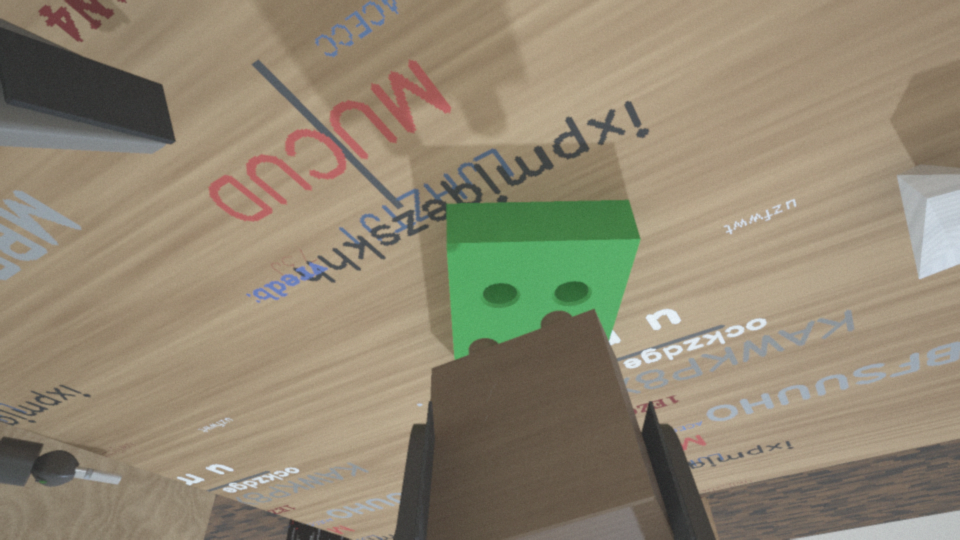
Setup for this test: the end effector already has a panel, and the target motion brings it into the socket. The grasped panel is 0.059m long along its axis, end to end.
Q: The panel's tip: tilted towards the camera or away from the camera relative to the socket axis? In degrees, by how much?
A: away, 13°
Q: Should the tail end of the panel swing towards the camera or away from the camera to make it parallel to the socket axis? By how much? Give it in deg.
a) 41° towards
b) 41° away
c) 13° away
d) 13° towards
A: c
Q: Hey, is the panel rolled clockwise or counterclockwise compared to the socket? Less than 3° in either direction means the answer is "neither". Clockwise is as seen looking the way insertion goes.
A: counterclockwise
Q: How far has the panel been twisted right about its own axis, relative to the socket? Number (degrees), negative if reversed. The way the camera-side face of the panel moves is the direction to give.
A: -24
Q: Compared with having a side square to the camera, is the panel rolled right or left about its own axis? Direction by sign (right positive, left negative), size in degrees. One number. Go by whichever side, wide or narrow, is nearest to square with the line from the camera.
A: -16
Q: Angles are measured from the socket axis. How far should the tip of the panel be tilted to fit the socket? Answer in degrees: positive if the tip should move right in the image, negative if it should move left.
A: +2°
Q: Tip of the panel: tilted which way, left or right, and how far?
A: 2° to the left
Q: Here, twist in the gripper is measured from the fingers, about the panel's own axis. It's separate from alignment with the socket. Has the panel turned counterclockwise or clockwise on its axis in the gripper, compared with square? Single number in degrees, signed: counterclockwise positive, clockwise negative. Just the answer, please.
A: 25
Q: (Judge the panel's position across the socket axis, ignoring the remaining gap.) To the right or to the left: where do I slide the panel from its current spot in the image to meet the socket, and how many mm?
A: To the right, 5.5 mm
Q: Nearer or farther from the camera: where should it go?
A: farther
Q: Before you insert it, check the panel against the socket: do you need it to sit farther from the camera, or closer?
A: Farther
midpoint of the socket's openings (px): (536,295)
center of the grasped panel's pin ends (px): (520,335)
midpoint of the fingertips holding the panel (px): (537,437)
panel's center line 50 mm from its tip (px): (545,511)
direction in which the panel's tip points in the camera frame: [-0.05, -0.59, 0.81]
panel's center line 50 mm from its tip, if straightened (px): (538,536)
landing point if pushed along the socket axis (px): (515,287)
